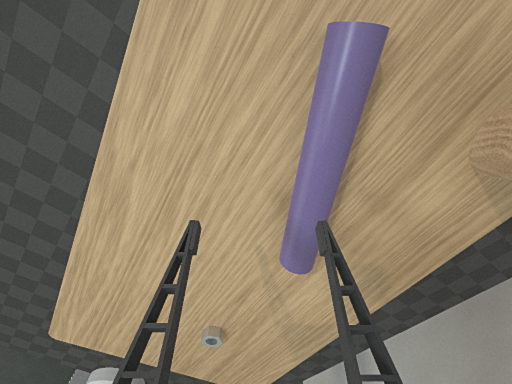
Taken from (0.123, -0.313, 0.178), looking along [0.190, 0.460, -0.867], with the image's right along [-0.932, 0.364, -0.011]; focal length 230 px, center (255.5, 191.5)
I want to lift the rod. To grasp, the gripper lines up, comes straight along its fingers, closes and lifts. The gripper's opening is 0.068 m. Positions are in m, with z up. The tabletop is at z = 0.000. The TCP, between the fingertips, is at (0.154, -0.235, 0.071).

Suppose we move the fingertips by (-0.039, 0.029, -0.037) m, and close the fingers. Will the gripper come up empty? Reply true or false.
true

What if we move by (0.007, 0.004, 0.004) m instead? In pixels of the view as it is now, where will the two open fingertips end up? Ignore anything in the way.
(192, 237) and (307, 237)

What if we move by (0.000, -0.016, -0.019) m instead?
(195, 186) and (303, 187)

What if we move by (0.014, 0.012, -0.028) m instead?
(200, 218) and (293, 218)

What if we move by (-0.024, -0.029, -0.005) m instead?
(217, 164) and (345, 164)

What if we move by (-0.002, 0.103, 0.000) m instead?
(264, 320) and (350, 321)
